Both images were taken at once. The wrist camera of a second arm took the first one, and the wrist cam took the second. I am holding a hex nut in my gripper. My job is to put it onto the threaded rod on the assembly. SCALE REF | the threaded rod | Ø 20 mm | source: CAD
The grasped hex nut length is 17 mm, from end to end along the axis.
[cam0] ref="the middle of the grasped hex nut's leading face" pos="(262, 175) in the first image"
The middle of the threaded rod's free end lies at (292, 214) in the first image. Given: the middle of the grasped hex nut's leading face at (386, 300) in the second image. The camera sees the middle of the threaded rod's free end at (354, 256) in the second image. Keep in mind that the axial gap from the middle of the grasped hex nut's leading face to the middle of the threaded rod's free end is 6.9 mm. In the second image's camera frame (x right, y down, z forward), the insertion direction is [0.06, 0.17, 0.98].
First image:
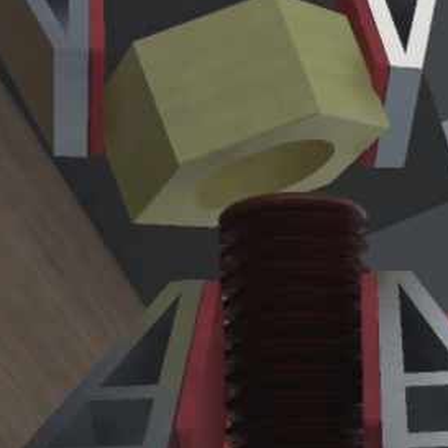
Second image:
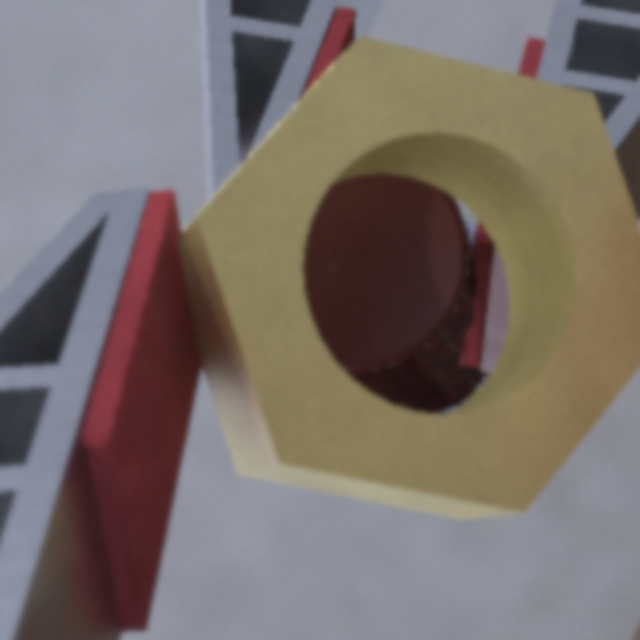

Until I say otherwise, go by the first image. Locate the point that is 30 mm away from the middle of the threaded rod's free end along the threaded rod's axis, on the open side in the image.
(286, 2)
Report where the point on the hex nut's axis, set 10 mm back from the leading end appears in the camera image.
(236, 108)
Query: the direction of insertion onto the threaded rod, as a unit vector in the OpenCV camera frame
[0.04, 0.97, -0.24]
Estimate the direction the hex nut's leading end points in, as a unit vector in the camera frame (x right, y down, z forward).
[0.36, 0.92, -0.17]
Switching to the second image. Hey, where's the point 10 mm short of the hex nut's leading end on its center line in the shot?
(417, 284)
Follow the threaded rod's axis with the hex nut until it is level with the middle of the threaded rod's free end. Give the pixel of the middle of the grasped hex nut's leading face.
(394, 310)
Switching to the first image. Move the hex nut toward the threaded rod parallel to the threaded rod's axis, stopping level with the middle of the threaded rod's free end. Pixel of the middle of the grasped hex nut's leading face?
(263, 224)
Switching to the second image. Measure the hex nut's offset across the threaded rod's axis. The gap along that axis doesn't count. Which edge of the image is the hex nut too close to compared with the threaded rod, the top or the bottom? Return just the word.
bottom
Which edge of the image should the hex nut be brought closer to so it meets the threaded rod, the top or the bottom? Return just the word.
top
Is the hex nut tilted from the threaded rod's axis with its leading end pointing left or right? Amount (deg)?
19° left
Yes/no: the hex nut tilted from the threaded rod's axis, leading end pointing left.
yes
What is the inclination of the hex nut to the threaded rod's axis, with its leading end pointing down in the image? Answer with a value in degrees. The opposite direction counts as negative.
0
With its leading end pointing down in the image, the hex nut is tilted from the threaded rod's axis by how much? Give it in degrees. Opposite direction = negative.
0
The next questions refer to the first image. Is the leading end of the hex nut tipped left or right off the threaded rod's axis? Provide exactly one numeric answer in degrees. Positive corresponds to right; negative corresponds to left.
19
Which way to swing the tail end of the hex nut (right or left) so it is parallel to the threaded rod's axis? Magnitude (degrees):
19° right
